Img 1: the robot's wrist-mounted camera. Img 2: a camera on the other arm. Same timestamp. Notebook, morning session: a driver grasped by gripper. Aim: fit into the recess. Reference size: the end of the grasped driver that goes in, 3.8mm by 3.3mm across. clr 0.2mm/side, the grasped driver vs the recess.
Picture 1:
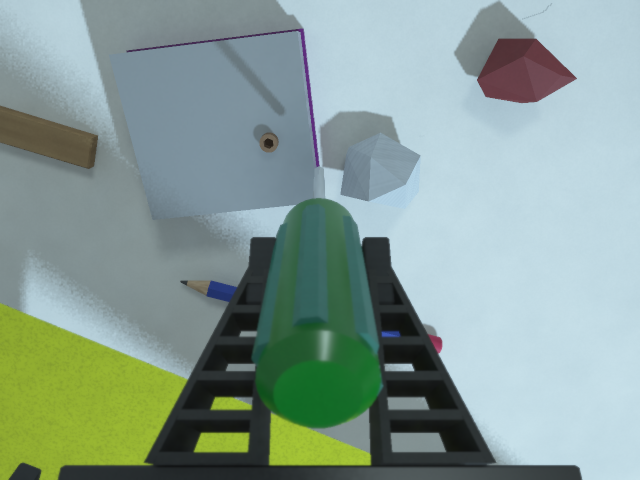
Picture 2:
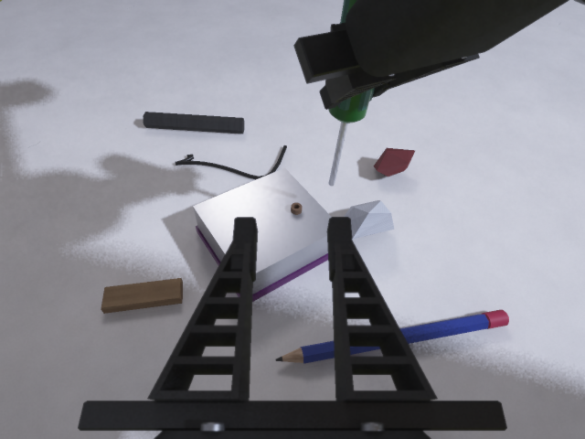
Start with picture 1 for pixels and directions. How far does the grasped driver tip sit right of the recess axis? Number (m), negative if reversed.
0.0203

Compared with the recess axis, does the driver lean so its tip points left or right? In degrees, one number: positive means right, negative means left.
-1

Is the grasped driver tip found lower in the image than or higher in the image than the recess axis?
Lower

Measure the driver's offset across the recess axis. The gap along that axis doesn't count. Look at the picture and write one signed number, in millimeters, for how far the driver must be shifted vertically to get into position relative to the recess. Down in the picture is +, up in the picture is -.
-6.5 mm
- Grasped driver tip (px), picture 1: [319, 170]
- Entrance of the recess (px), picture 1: [268, 143]
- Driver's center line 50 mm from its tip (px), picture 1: [319, 226]
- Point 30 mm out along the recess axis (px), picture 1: [258, 160]
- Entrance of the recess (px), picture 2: [296, 206]
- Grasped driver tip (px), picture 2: [331, 184]
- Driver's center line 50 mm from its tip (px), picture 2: [345, 117]
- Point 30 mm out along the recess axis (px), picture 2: [298, 172]
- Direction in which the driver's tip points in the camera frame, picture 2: [-0.07, 0.62, 0.78]
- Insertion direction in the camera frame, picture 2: [-0.04, 0.65, 0.76]
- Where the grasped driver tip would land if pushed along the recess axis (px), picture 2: [328, 203]
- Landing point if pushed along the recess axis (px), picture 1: [319, 160]

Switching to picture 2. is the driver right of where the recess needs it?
yes
